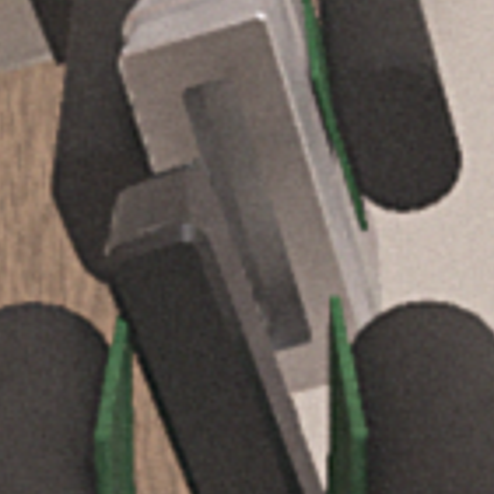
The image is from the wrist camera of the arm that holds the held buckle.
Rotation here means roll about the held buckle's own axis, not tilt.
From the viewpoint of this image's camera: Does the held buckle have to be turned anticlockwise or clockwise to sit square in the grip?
clockwise
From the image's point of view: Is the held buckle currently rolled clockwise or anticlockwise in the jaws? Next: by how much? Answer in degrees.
anticlockwise, 19.3°
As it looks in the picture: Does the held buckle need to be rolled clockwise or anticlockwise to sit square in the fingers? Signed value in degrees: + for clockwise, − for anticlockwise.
19.3
